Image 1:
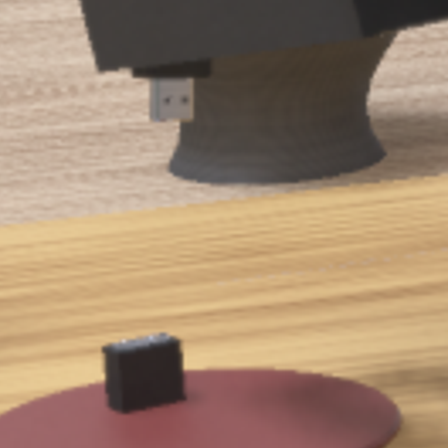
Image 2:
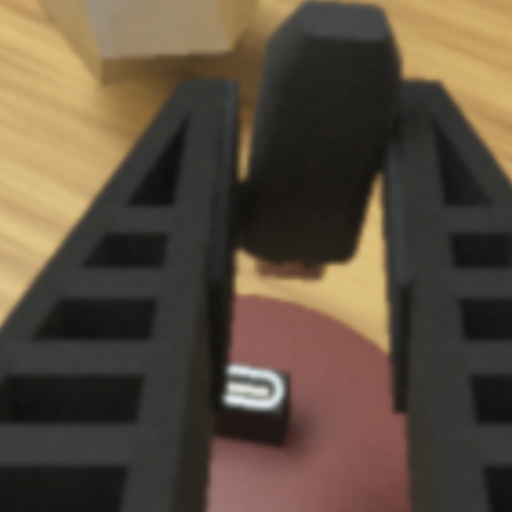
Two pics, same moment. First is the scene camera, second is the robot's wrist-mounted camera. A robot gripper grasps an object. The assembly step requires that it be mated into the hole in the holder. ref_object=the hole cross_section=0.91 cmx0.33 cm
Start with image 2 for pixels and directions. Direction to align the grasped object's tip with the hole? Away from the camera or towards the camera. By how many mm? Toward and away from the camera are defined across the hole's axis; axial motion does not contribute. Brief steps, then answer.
Image 2: tip at [289, 270], hole at [243, 386]
Image 1: tip at [171, 120], hole at [141, 341]
Let g be the gap along the axis, d the offset away from image 2's camera, and s the offset to the right in image 2
s ≈ 6.7 mm
In image 2 it looks 11.2 mm out along the axis: 0.42 g + 0.91 d - 0.04 s = 11.2
In image 1 it looks 35.2 mm out along the axis: 0.97 g + 0.19 d + 0.17 s = 35.2
Solving: g = 35.9 mm, d = -4.0 mm
Answer: away, 4.0 mm

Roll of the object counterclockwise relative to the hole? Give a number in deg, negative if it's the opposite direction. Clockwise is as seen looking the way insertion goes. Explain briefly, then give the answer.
Across its tip, its midline runs from [253, 268] to [325, 273]
Matched to the hole, that would run from [254, 263] to [324, 278]
So it's rolled about 9° counterclockwise
Answer: 9

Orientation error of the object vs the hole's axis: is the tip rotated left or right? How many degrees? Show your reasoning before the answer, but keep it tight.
Tip at [289, 270]
30 mm back along its center line: [325, 103]
If it were straight, that would be at [282, 116]
The difference has a component of 43.8 px right
At about 10.04 px/mm, that's 43.8 / 10.04 = 4.4 mm
Its upper end leans asin(4.4 / 30) = 8° that way, so its tip points left
Answer: left, 8°

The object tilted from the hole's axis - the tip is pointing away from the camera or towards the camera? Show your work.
Tip at [289, 270]
30 mm back along its center line: [325, 103]
If it were straight, that would be at [282, 116]
The difference has a component of 11.0 px away from the camera
At about 8.47 px/mm, that's 11.0 / 8.47 = 1.3 mm
Its upper end leans asin(1.3 / 30) = 2° that way, so its tip points towards the camera
Answer: towards
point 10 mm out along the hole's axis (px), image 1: [137, 282]
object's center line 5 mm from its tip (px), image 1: [171, 89]
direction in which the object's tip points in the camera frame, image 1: [-0.01, 1.00, 0.06]
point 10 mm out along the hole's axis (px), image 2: [239, 350]
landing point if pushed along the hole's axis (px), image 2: [295, 410]
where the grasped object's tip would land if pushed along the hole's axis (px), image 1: [187, 335]
